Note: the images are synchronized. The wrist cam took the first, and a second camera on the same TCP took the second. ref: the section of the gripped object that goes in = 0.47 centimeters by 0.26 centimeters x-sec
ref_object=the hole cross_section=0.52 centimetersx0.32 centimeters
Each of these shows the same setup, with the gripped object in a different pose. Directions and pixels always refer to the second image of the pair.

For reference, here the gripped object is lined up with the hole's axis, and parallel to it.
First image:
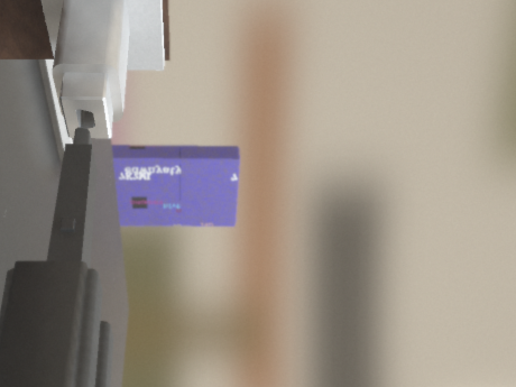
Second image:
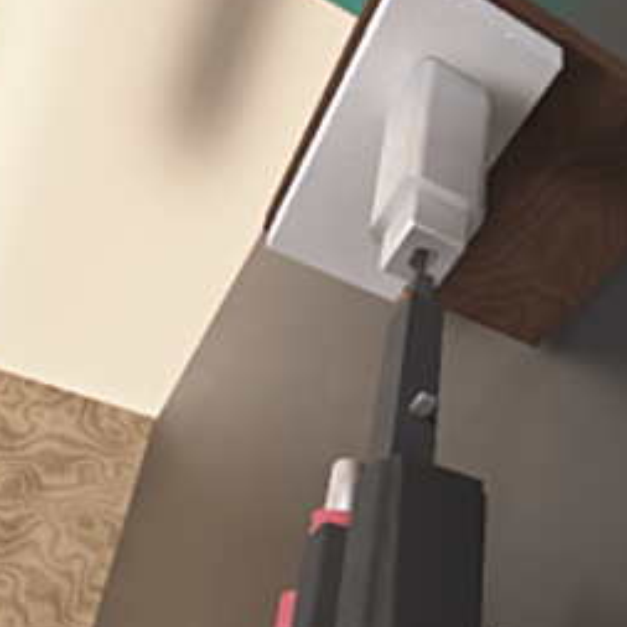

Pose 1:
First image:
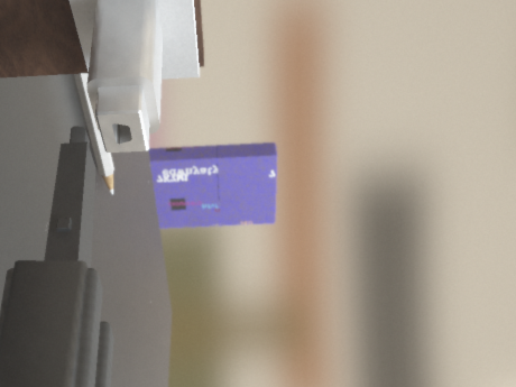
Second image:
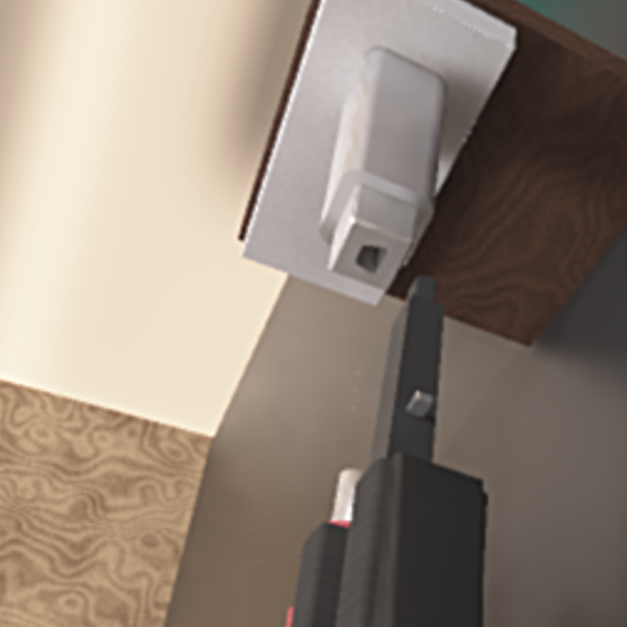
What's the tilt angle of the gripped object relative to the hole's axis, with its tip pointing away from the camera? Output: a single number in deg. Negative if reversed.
1

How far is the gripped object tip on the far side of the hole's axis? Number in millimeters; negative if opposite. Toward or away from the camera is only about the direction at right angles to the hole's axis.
2.7

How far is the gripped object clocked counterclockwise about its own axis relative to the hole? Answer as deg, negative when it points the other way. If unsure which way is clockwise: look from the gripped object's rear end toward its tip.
1
